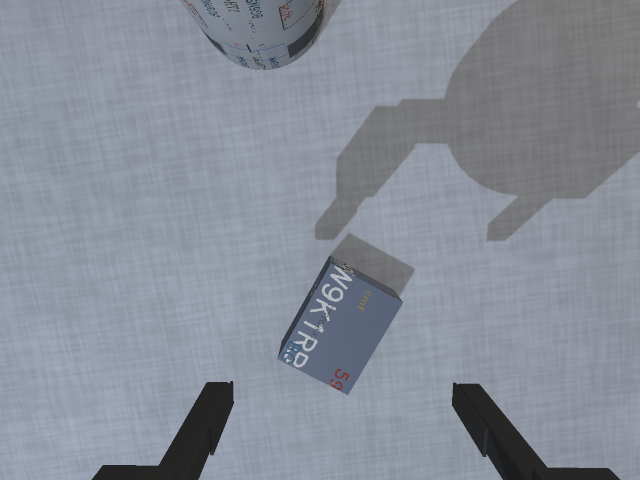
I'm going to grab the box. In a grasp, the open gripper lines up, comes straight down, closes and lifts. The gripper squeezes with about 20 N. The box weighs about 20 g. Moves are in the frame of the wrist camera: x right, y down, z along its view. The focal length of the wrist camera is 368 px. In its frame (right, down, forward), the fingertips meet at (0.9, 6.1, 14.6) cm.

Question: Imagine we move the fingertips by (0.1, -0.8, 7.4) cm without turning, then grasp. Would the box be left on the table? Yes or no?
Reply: No

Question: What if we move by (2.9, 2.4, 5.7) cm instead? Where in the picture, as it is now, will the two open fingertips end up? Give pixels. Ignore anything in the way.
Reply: (310, 393) and (467, 394)

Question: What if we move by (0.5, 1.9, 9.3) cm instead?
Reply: (275, 362) and (408, 362)

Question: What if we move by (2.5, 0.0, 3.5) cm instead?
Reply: (301, 363) and (478, 364)

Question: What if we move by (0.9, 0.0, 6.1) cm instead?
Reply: (275, 347) and (429, 348)
